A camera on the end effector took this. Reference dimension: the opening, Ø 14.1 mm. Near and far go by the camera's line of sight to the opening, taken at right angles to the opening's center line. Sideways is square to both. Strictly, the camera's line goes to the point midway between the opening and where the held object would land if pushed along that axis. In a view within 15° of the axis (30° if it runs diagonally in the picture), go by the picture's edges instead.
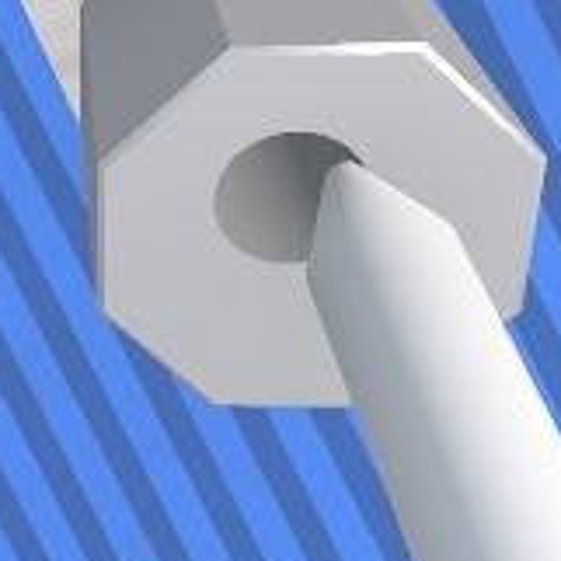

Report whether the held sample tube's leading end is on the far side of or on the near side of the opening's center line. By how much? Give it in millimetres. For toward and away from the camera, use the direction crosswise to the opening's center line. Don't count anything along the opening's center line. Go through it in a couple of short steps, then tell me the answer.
Tip at (343, 175), opening at (292, 199)
Gap along the axis ≈ 0.6 mm
Pushed straight in, it lands at (341, 172)
Its miss has a component of 9.6 px to the near side
Scale that way ≈ 9.41 px/mm
Offset = 9.6 / 9.41 = 1.0 mm
Answer: 1.0 mm to the near side
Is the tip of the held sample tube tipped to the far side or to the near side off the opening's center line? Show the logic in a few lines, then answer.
If it were straight, the held sample tube would be seen about 30° from end-on
It's seen about 45° from end-on
Its tail end leans 45 - 30 = 15° to the far side, so its tip points to the near side
Answer: near side
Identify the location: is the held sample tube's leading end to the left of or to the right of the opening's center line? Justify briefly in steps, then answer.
Tip at (343, 175), opening at (292, 199)
Gap along the axis ≈ 0.6 mm
Pushed straight in, it lands at (341, 172)
Its miss has a component of 56.4 px right
Scale that way ≈ 11.35 px/mm
Offset = 56.4 / 11.35 = 5.0 mm
Answer: right
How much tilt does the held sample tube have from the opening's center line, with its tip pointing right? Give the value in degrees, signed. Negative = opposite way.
-1
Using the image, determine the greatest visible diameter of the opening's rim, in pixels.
158
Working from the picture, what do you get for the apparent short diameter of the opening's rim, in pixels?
130
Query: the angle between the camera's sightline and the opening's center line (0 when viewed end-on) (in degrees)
30
